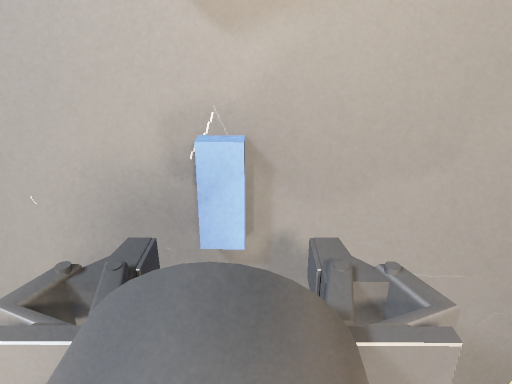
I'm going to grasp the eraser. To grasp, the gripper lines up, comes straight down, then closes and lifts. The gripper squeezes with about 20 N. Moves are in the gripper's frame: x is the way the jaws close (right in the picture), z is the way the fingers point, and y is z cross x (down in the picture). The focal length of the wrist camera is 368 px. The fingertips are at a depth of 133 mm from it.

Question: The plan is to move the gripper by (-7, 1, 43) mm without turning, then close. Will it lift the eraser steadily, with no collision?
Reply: Yes

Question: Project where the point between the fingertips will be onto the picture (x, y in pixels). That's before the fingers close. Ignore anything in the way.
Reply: (224, 208)
